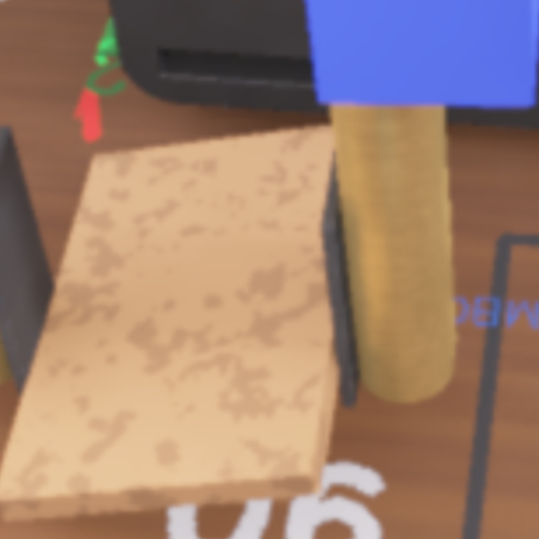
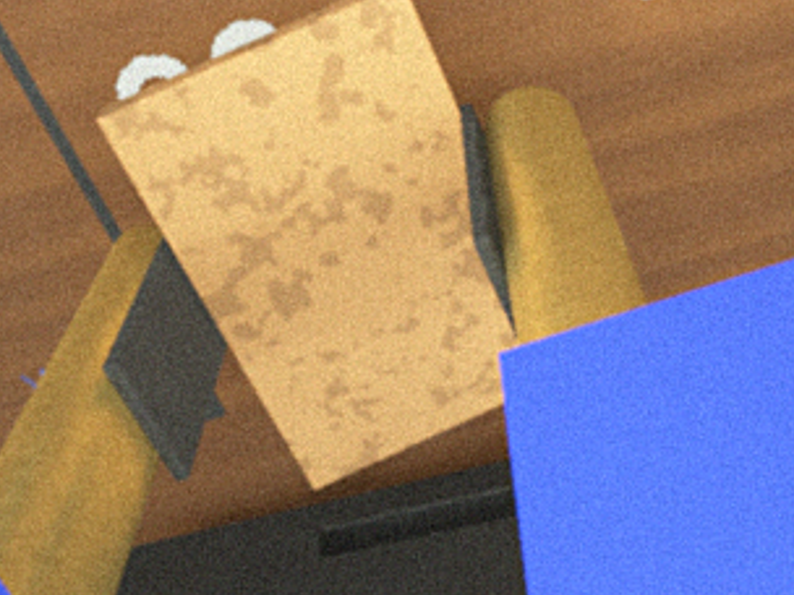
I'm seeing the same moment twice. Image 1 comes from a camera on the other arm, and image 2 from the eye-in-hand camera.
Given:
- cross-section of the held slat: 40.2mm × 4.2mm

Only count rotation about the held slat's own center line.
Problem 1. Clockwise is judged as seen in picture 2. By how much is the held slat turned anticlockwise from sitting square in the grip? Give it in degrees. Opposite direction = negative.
10.3

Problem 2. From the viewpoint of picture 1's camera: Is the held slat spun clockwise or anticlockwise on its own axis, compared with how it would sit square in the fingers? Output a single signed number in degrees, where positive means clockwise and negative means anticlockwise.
-10.3

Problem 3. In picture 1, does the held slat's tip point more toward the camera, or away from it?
Away
